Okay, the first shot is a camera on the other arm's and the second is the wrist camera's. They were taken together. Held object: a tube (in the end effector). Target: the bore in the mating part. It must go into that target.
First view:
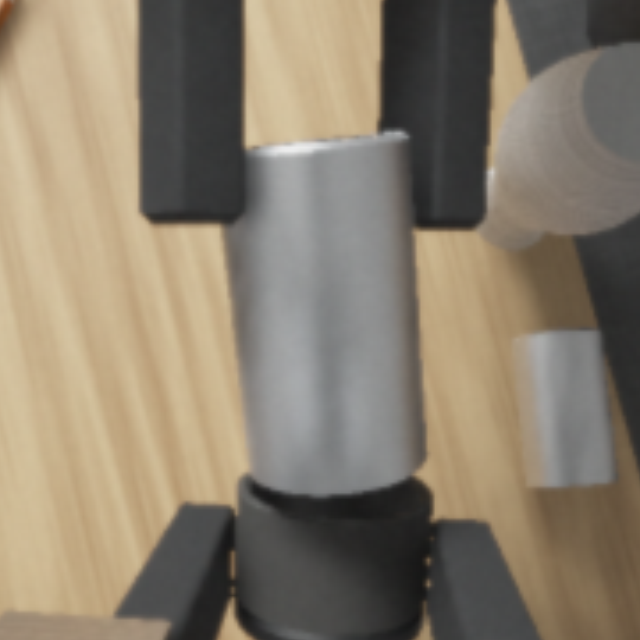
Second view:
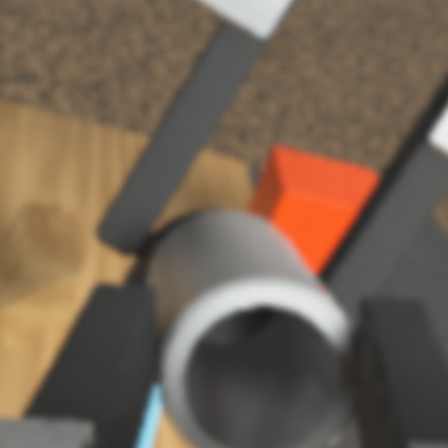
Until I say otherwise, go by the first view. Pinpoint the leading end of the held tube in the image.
(337, 458)
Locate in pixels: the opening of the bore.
(334, 486)
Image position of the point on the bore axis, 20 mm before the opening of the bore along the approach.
(341, 373)
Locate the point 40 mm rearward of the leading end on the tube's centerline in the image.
(315, 206)
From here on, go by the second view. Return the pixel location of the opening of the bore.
(201, 317)
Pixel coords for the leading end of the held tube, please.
(225, 286)
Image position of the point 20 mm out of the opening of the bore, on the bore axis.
(193, 349)
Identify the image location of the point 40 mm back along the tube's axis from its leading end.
(253, 358)
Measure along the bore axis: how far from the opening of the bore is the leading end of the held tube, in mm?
7.9 mm
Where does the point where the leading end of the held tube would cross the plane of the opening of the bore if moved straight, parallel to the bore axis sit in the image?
(226, 275)
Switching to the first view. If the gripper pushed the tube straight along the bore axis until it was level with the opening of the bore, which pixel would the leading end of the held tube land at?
(334, 505)
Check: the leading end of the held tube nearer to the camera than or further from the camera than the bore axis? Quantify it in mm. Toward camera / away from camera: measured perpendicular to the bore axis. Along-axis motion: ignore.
nearer, 9.6 mm
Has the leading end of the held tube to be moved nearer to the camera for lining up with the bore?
no
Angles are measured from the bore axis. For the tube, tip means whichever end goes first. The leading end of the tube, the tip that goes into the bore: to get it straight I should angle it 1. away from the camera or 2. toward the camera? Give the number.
2
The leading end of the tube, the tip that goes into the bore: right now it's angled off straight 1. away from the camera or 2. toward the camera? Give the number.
1
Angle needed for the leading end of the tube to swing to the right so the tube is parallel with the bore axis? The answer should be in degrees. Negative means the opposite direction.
-7.7
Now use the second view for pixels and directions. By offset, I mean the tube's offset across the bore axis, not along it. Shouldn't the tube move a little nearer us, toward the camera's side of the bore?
No
